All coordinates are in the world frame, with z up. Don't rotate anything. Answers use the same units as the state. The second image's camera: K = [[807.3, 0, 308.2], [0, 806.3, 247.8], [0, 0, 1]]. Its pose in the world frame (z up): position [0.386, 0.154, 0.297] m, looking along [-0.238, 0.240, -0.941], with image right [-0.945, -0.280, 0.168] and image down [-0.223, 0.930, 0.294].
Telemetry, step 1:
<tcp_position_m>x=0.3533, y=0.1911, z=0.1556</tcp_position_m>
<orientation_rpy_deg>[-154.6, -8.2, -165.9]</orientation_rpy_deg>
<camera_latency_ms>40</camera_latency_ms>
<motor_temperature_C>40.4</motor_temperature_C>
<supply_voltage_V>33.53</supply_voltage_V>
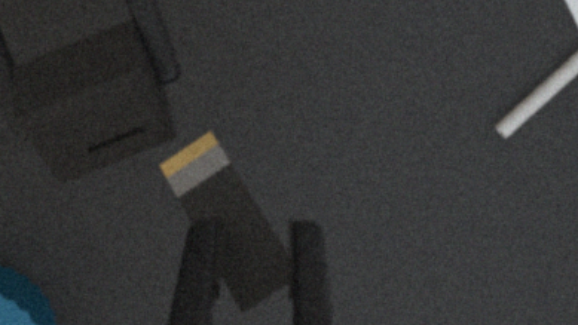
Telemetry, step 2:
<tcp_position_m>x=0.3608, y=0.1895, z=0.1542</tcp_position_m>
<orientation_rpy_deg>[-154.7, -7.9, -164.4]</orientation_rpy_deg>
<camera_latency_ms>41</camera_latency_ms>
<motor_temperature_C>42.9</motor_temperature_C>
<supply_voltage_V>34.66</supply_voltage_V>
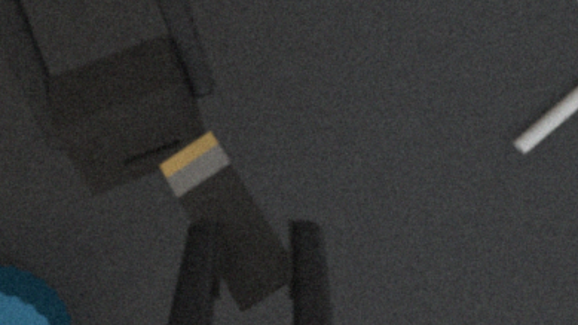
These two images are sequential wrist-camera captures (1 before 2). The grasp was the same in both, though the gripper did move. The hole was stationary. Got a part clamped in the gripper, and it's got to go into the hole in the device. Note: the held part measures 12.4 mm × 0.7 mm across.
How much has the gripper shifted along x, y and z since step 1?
x=0.0075, y=-0.0016, z=-0.0014

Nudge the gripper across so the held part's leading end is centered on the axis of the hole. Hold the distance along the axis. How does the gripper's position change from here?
x=0.0035, y=0.0099, z=-0.0038

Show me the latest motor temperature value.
42.9 C

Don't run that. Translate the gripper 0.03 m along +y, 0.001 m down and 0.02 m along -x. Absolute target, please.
x=0.3408, y=0.2195, z=0.1532
